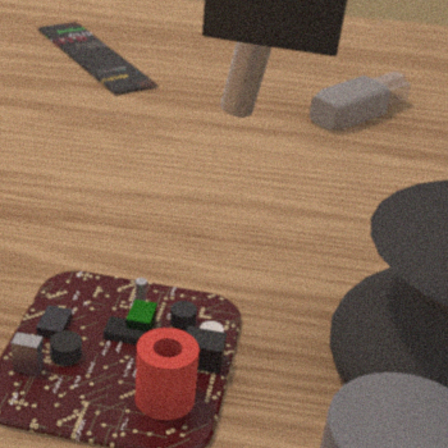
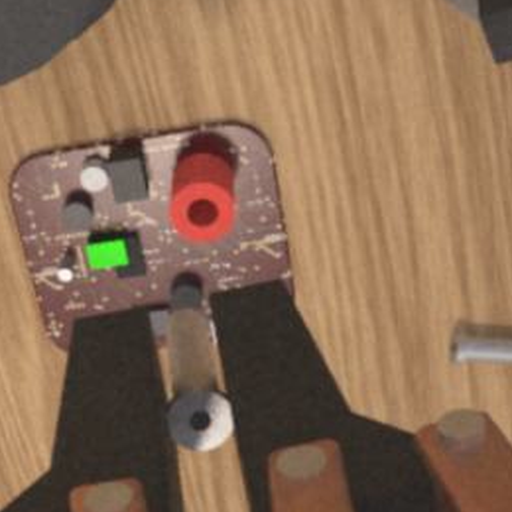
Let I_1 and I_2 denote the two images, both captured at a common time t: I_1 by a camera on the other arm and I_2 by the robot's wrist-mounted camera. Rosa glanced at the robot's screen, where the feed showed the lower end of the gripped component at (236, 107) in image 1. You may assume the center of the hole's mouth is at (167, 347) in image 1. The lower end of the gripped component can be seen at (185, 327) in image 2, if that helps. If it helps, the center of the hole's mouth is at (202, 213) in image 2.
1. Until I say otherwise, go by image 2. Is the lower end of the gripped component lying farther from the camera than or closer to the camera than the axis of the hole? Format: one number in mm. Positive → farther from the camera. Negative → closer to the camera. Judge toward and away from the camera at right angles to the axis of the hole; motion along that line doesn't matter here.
-9.6

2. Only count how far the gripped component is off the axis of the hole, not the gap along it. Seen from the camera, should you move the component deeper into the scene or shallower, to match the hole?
Deeper

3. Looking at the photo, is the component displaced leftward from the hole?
Yes

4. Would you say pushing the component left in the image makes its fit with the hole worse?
Yes

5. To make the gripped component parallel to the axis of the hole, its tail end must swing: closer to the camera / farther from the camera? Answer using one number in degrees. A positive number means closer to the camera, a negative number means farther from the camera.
-10

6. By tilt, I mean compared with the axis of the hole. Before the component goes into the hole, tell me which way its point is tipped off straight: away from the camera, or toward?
Away

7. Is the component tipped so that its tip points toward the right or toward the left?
Its tip points toward the left.

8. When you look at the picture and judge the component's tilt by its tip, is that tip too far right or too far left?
The tip is too far left.
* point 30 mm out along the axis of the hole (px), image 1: (174, 235)
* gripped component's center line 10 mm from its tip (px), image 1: (250, 60)
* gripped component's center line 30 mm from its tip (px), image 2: (199, 416)
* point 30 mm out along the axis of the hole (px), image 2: (201, 285)
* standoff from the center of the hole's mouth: 59.6 mm
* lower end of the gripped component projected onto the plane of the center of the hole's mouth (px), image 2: (191, 170)
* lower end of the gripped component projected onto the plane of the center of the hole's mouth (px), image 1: (212, 354)

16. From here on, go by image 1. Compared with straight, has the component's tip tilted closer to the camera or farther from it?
Farther from the camera.

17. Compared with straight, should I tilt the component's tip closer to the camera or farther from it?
Closer to the camera.
